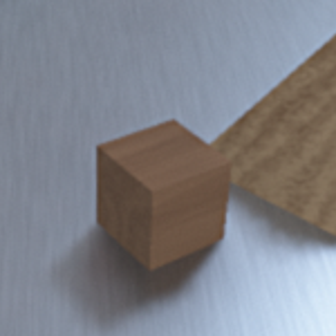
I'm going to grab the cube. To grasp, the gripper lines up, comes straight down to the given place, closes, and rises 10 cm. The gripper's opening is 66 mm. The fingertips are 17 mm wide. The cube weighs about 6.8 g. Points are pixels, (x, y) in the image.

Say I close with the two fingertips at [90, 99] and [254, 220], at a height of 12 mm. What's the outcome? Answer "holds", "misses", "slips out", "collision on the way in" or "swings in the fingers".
holds
